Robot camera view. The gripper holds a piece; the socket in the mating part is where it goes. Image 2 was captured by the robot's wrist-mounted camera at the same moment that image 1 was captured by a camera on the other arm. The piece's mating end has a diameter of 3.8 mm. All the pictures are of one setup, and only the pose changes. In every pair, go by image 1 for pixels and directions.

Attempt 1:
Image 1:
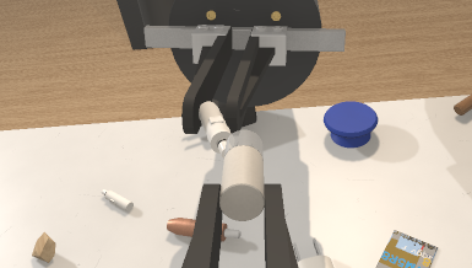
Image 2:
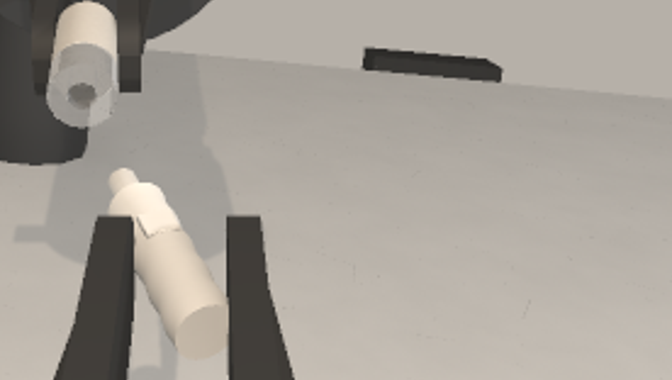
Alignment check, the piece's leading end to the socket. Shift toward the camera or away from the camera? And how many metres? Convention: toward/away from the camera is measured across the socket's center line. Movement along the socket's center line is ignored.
toward, 0.008 m
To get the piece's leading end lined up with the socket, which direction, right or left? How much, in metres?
right, 0.005 m
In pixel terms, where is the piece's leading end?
x=227, y=153
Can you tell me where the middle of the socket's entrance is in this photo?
x=244, y=146
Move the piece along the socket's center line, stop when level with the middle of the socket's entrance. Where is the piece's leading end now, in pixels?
x=225, y=171
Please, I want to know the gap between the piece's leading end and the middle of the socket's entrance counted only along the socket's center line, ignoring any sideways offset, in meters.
0.010 m

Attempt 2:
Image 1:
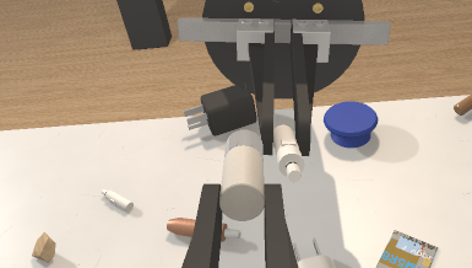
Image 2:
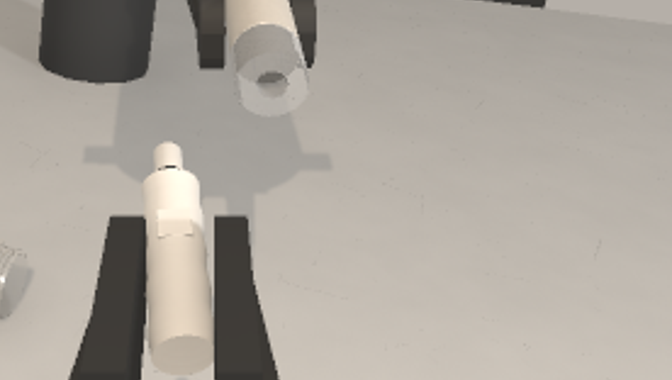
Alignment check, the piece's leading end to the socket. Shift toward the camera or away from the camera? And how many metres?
toward, 0.011 m
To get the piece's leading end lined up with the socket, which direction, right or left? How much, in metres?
left, 0.013 m
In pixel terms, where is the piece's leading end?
x=294, y=176
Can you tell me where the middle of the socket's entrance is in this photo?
x=244, y=146
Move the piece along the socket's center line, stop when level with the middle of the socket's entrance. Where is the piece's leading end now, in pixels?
x=295, y=178
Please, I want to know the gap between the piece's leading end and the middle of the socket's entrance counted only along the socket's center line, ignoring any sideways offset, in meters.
0.001 m
